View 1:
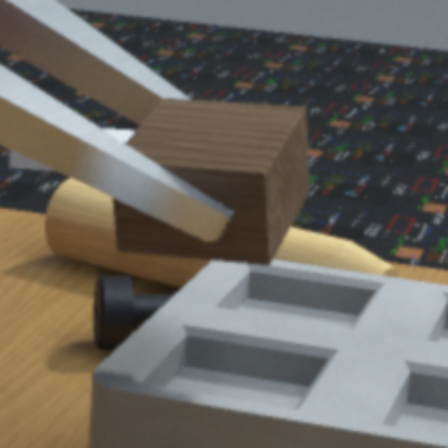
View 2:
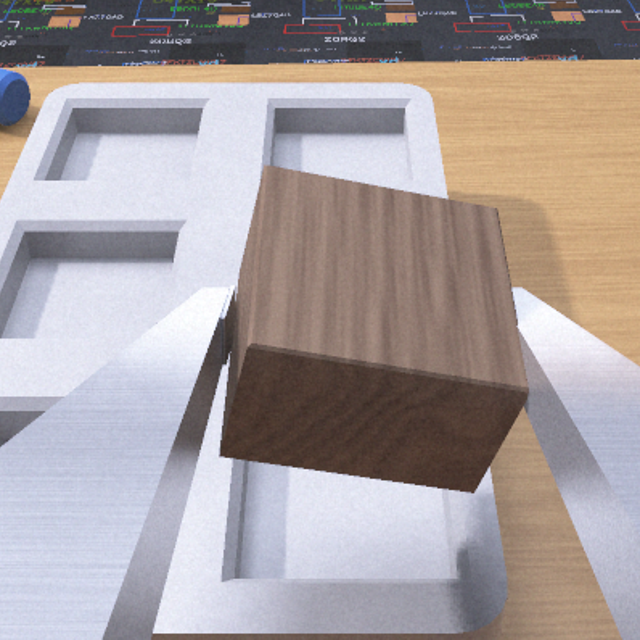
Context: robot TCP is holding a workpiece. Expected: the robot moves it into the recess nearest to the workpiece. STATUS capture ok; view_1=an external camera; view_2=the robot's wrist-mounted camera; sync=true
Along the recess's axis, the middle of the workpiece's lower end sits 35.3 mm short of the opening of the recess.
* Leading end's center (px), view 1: (216, 222)
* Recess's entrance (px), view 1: (236, 364)
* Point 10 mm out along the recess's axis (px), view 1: (239, 326)
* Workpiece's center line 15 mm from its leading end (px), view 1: (212, 167)
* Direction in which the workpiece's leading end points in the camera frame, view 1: [0.04, 0.93, 0.37]
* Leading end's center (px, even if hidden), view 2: (347, 376)
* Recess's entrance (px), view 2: (344, 481)
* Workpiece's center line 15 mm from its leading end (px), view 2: (371, 311)
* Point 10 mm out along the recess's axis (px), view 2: (345, 445)
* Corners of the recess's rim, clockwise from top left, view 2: (248, 404), (439, 404), (458, 572), (233, 572)
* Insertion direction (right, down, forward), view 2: [0.00, 0.78, 0.63]
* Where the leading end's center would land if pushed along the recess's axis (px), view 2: (345, 515)
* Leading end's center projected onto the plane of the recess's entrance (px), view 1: (207, 359)
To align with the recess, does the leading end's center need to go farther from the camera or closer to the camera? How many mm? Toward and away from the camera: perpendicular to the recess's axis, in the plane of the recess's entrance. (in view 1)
2.0 mm closer
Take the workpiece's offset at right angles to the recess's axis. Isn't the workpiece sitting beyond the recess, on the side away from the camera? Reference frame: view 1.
Yes
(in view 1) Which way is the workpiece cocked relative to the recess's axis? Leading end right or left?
Right
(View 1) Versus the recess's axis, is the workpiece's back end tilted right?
No
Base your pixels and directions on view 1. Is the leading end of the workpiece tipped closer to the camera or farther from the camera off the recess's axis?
Farther
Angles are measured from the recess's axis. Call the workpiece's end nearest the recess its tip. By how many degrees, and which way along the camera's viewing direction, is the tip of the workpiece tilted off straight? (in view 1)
11.7° away from the camera
